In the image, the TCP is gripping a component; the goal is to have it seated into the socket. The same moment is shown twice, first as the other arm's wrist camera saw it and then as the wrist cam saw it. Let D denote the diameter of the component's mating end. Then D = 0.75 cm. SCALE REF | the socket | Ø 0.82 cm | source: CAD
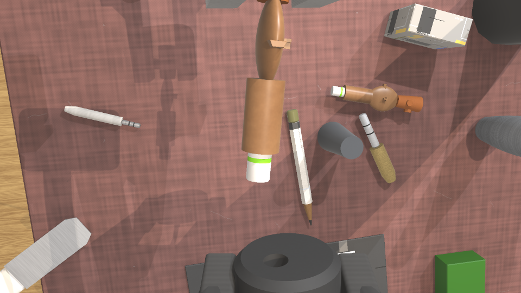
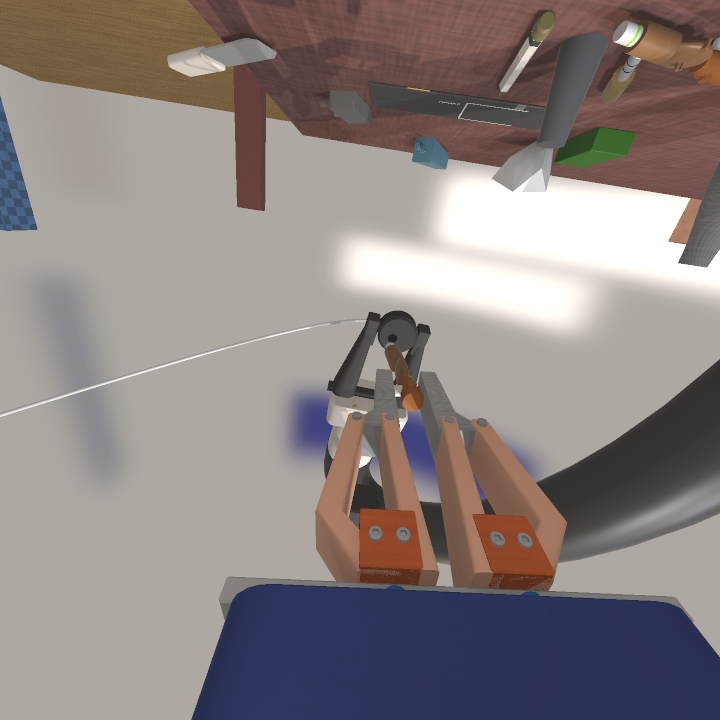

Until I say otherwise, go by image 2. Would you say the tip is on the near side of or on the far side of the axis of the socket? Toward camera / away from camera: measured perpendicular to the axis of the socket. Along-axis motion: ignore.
near side
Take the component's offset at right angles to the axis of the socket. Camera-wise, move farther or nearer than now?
Farther
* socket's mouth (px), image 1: (275, 260)
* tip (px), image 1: (257, 179)
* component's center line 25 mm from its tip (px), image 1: (264, 100)
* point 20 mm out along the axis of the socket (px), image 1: (273, 202)
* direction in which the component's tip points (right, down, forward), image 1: [-0.08, 0.98, 0.19]
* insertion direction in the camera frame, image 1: [0.05, 0.97, 0.25]
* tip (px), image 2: (390, 346)
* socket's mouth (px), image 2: (392, 338)
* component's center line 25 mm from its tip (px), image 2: (396, 361)
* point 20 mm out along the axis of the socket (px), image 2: (393, 348)
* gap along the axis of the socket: 26 mm
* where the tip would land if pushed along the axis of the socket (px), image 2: (388, 332)
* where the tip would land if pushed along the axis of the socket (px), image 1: (262, 254)
